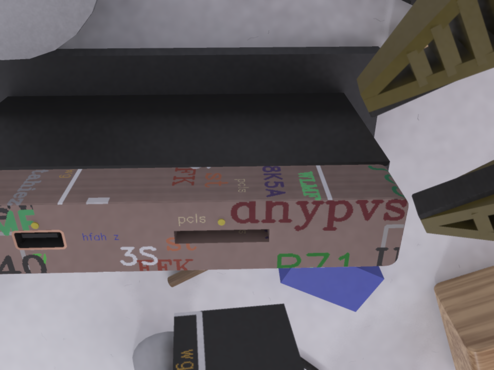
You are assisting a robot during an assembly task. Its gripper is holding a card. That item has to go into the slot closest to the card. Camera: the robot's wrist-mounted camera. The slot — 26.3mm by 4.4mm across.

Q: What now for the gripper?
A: Swing the card's rear end 5° left and 5° farther from the camera, pivoting on its leading end. Move the card 2.1 mm left and 1.9 mm farther from the camera. Then slide it straight in.
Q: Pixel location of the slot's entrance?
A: (221, 236)
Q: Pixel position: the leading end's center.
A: (229, 311)
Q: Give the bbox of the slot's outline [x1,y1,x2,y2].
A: [173, 229, 269, 243]
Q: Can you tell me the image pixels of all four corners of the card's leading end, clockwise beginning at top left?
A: (174, 312), (283, 302), (283, 310), (174, 320)
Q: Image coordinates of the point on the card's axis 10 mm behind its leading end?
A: (234, 344)
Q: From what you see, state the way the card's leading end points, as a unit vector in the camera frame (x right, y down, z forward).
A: [-0.12, -0.41, 0.90]
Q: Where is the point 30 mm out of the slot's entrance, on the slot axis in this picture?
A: (220, 317)
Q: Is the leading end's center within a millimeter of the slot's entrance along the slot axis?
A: No
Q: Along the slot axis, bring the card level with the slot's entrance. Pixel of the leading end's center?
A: (229, 230)
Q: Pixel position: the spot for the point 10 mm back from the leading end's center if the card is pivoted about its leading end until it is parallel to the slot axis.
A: (229, 348)
